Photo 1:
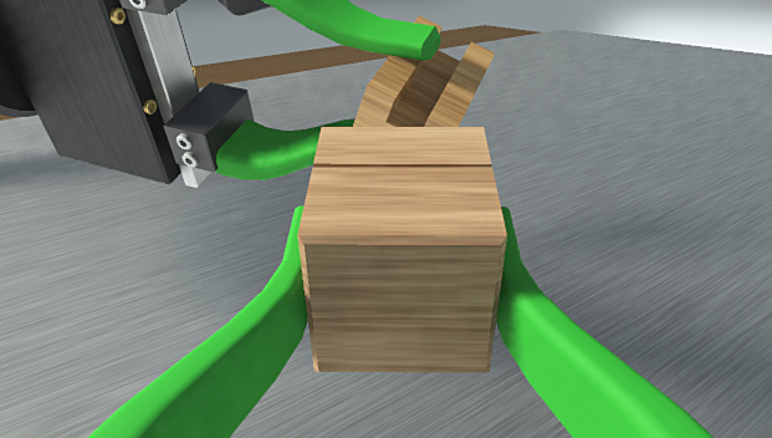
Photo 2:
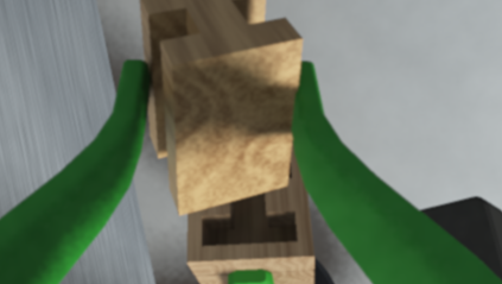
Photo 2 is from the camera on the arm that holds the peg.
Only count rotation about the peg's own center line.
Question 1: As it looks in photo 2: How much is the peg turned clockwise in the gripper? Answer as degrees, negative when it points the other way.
-20

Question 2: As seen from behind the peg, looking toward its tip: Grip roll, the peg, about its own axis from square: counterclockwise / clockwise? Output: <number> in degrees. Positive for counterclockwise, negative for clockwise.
20

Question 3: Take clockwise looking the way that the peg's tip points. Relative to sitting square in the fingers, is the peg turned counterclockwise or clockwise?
counterclockwise

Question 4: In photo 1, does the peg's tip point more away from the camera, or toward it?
toward
